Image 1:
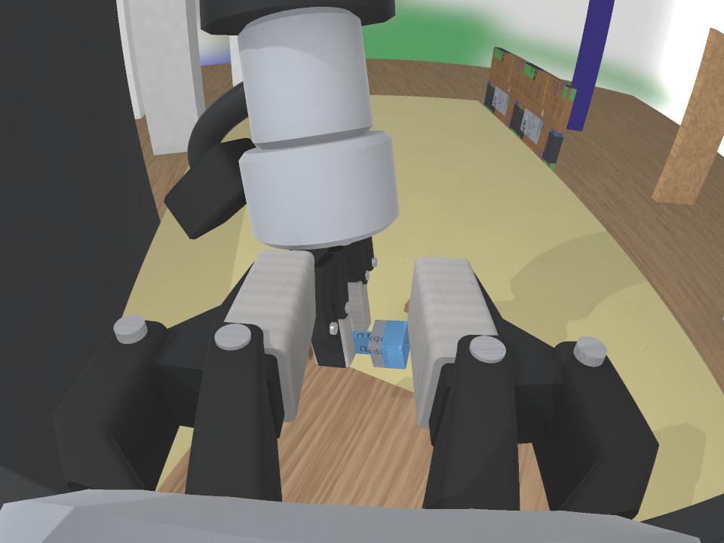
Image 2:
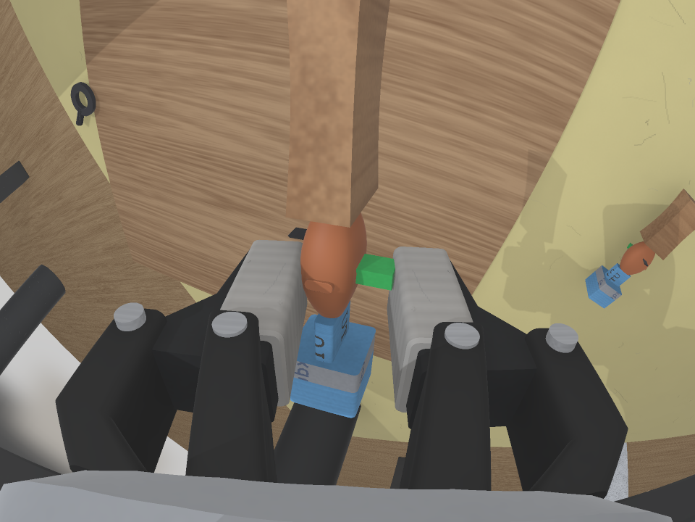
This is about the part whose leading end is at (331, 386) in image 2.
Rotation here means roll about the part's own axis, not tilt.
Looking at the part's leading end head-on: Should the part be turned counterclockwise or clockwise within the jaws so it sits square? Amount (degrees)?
15.2 degrees clockwise

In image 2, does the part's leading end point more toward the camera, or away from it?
Away

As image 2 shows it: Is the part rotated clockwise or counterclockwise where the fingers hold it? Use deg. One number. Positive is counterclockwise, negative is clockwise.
-15.2
